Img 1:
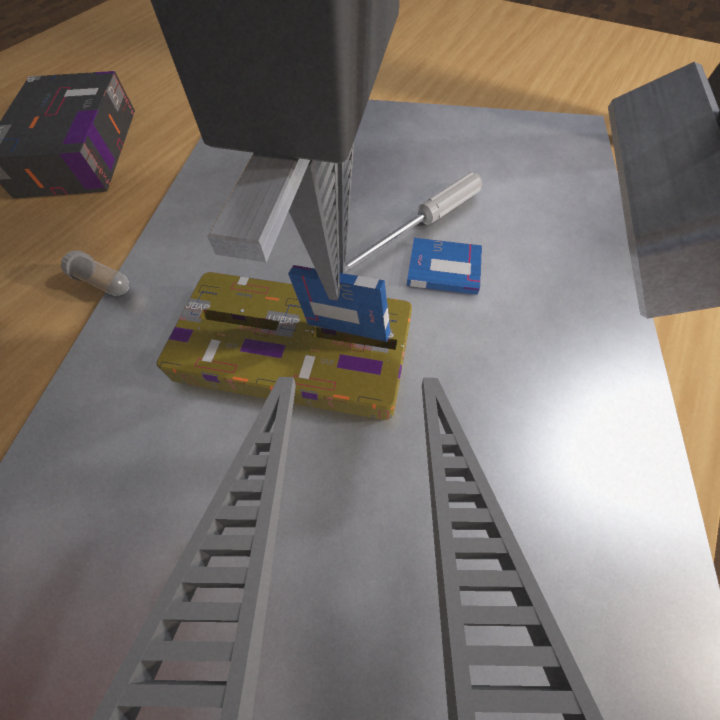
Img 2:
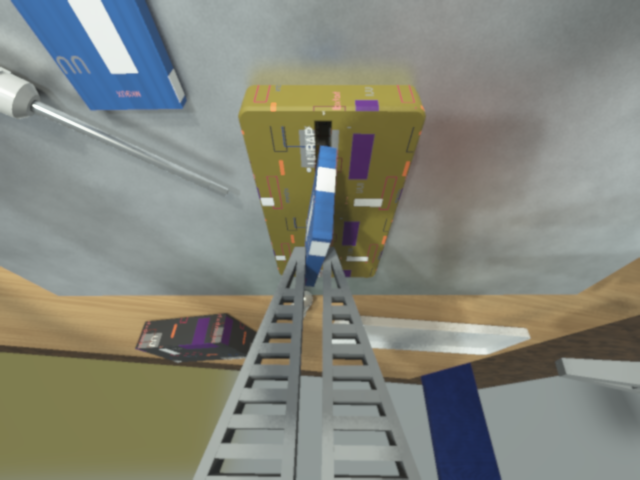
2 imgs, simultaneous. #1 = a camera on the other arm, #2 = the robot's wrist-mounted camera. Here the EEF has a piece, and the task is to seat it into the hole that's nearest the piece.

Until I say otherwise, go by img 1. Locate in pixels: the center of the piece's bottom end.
[348, 328]

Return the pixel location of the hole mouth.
[354, 338]

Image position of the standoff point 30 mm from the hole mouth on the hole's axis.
[352, 305]

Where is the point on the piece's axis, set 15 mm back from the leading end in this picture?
[343, 311]

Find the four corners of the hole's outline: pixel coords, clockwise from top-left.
[315, 326], [397, 339], [395, 349], [312, 336]

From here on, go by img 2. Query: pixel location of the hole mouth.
[323, 169]

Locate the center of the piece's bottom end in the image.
[320, 185]

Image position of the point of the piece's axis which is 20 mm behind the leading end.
[317, 223]

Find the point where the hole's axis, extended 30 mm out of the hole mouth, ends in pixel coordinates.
[322, 220]

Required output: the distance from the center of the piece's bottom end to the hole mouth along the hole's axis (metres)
0.0066

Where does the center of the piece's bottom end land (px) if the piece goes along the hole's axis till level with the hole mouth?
[320, 175]

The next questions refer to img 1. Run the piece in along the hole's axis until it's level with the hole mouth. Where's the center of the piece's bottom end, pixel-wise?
[348, 335]

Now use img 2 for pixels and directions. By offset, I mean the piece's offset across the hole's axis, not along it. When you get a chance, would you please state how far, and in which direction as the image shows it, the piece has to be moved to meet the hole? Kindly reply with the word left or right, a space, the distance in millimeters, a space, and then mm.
right 1.2 mm

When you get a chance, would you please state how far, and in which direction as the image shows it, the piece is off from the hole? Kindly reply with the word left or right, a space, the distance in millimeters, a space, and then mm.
left 1.2 mm

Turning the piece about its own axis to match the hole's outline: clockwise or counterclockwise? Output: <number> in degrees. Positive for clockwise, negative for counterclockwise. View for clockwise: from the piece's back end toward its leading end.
-8

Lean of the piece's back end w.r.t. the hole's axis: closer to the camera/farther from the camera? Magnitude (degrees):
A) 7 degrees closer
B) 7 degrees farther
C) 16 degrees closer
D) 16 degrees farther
B

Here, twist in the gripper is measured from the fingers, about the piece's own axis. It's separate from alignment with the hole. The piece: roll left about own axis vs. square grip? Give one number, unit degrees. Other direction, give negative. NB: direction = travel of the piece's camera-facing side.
-8

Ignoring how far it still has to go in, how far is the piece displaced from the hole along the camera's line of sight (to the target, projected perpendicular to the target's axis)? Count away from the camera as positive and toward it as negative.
+3.8 mm

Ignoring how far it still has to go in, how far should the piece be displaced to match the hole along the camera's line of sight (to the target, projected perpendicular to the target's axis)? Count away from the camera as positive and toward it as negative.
-3.8 mm

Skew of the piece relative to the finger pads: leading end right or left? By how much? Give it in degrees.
3 degrees right

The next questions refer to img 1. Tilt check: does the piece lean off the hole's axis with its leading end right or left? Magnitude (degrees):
6 degrees right

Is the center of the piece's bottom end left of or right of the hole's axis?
left
